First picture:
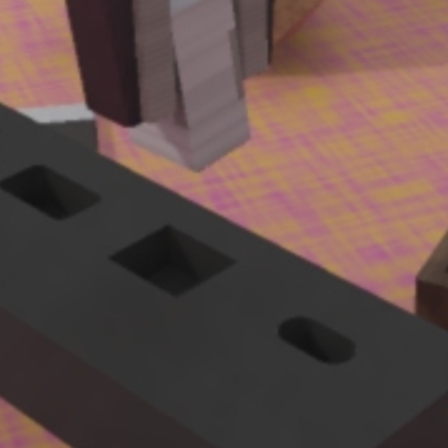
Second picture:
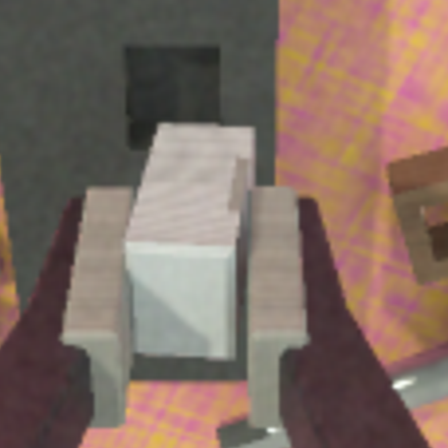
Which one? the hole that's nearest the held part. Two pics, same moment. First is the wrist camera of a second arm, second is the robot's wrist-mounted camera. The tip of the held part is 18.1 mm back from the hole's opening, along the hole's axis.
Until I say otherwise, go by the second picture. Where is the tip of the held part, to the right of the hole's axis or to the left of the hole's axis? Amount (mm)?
right, 5 mm
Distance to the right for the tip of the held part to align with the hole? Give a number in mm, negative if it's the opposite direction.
-5
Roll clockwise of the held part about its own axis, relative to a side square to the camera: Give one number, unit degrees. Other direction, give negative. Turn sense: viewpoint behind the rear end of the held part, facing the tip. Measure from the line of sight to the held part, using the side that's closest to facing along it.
-11
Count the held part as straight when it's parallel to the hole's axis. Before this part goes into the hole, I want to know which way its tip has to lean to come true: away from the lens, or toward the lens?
Toward the lens
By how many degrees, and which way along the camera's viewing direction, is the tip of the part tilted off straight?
2° away from the camera
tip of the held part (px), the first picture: [191, 145]
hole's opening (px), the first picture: [172, 259]
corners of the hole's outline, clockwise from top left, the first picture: [106, 257], [168, 224], [238, 261], [176, 298]
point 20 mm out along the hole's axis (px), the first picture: [163, 145]
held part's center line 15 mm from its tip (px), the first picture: [176, 55]
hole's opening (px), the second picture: [173, 98]
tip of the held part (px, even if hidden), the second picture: [208, 174]
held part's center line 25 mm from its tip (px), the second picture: [181, 298]
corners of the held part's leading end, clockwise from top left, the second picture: [167, 126], [248, 129], [247, 221], [170, 217]
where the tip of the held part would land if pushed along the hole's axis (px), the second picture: [210, 101]
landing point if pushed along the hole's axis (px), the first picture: [197, 247]
